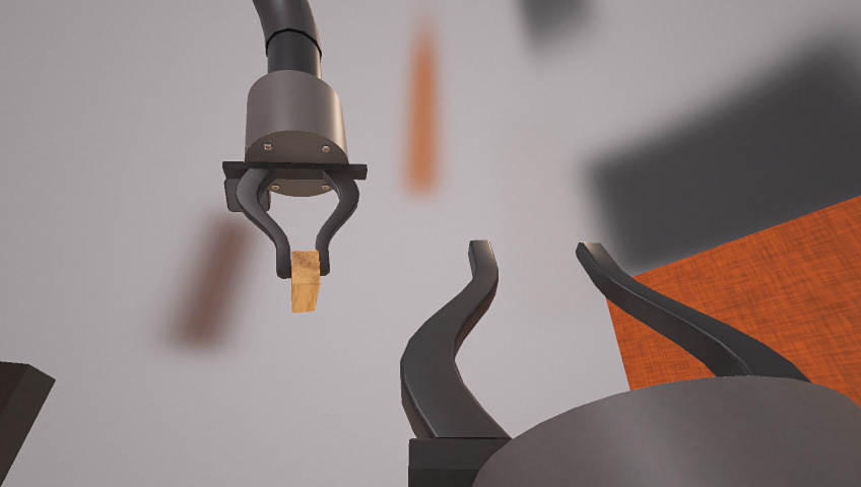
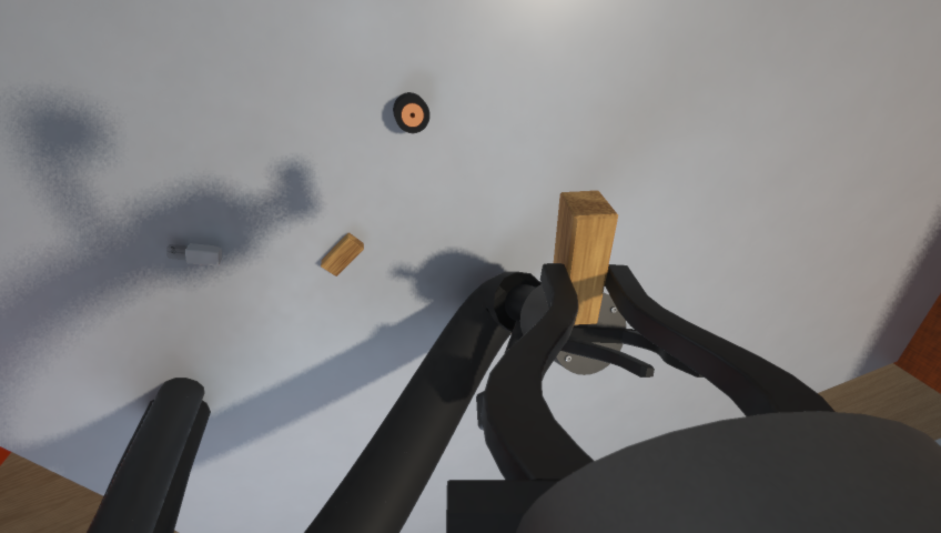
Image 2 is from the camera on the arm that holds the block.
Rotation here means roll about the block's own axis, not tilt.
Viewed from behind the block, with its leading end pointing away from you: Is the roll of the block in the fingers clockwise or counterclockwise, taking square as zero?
counterclockwise
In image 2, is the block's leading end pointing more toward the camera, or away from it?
away
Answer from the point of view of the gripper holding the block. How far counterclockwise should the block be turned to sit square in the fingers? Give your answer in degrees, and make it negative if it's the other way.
-5
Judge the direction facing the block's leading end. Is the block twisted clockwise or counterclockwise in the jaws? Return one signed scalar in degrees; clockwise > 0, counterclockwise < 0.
5
